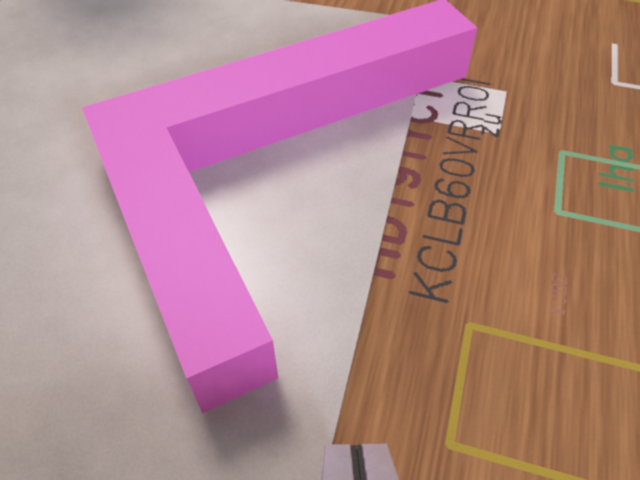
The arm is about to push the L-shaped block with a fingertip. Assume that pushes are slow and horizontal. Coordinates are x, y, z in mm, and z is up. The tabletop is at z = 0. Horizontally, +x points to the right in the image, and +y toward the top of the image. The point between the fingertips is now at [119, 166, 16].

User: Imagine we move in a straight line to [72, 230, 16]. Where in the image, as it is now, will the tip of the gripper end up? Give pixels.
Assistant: [204, 276]

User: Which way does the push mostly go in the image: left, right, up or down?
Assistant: up

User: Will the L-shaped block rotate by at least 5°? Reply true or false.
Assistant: true

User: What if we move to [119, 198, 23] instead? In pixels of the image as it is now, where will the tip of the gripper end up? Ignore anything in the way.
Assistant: [353, 357]

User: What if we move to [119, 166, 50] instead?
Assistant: [363, 435]

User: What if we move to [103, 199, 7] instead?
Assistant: [301, 377]

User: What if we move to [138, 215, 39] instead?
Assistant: [423, 275]
